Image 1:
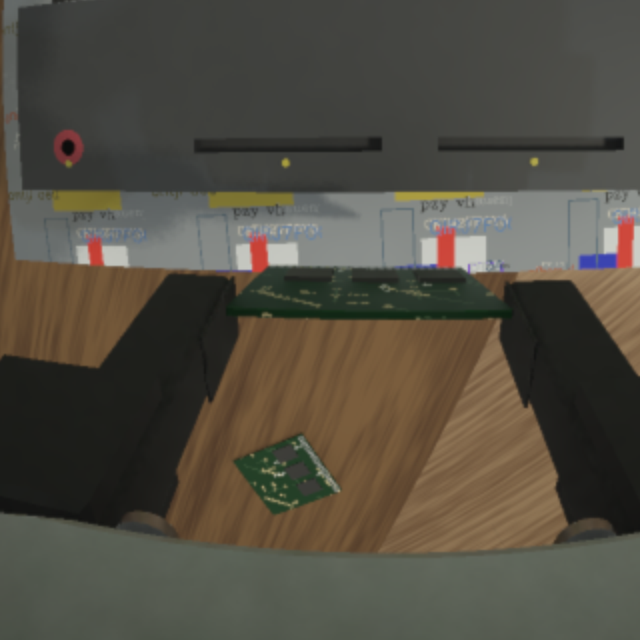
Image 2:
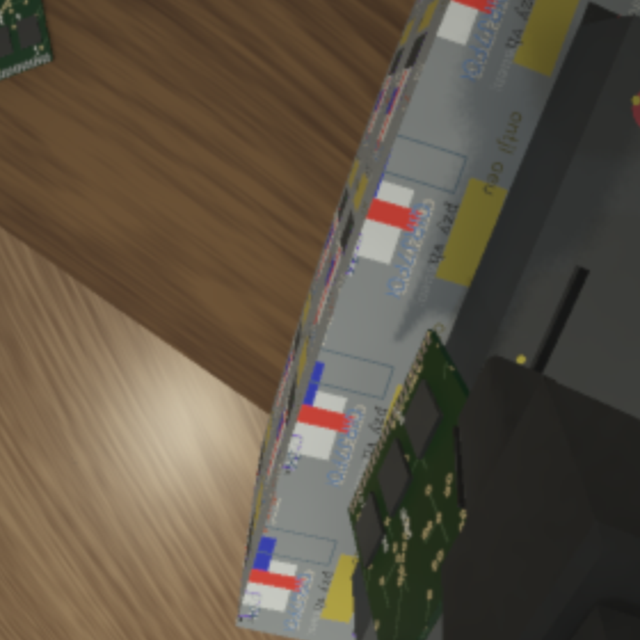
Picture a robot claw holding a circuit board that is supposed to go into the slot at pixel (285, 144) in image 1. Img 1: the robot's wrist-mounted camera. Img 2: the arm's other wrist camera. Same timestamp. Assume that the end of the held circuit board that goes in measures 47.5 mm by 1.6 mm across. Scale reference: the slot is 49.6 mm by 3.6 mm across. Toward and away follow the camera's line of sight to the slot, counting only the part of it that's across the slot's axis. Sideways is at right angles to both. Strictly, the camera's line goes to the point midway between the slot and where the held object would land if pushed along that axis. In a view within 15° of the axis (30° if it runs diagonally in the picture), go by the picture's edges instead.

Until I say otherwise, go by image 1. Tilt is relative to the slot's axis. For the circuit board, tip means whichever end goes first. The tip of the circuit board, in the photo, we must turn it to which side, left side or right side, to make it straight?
right

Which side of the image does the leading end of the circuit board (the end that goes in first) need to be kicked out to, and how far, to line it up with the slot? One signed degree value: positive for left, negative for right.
-4°

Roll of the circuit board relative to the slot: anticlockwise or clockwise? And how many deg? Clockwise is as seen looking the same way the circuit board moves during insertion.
clockwise, 1°

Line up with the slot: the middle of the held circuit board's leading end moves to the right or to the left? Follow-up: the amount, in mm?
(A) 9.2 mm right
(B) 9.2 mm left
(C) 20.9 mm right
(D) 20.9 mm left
D

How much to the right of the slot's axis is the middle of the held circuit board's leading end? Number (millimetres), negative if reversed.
20.9

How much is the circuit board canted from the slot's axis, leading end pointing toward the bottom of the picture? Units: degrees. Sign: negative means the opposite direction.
8

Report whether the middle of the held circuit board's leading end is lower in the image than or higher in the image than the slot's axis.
lower

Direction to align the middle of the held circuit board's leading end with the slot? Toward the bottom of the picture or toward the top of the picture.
up
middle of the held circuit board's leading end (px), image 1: (365, 269)
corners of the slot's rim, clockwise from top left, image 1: (193, 138), (382, 137), (382, 151), (194, 152)
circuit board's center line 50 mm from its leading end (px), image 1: (370, 314)
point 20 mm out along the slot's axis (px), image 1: (269, 152)
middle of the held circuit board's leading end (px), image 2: (388, 425)
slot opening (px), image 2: (538, 365)
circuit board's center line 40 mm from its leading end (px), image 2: (431, 551)
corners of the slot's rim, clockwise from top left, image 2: (576, 264), (590, 270), (502, 457), (489, 453)
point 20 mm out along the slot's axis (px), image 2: (564, 401)
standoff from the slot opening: 9.7 mm
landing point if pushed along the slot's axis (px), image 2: (384, 406)
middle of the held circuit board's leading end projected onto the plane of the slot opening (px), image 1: (367, 259)

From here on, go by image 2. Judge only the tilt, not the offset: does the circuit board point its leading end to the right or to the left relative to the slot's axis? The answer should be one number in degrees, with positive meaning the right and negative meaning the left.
-3

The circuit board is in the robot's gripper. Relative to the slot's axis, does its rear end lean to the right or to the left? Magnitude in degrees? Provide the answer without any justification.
right, 3°
